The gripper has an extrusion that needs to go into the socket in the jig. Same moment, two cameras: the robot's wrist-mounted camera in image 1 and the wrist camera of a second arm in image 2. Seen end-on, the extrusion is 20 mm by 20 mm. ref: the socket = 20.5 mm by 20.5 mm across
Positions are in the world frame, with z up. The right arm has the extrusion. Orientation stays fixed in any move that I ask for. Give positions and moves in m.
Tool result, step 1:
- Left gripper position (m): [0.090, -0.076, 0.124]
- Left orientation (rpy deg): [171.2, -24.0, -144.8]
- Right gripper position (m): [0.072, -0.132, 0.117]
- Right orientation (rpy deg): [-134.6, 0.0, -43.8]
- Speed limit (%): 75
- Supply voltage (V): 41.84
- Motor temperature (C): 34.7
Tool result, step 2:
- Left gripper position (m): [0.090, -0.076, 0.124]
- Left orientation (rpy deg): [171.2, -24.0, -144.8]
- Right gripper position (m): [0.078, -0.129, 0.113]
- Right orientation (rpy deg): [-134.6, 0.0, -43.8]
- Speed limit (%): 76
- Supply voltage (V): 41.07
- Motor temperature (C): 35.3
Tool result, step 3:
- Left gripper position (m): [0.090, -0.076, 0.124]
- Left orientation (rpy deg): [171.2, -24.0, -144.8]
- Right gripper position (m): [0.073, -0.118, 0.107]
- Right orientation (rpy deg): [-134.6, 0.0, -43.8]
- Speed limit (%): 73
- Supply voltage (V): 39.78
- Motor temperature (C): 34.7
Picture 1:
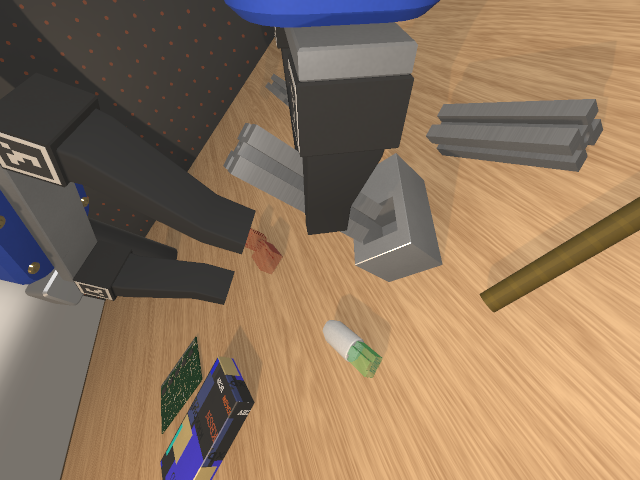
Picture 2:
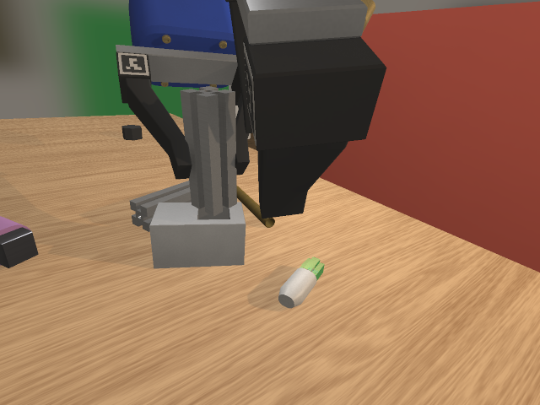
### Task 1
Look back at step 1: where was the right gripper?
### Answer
[0.072, -0.132, 0.117]

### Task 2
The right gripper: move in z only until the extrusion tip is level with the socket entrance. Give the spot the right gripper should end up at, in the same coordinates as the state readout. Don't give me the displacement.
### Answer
[0.073, -0.118, 0.099]

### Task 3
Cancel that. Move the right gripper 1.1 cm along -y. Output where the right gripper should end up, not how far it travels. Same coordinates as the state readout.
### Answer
[0.073, -0.129, 0.107]
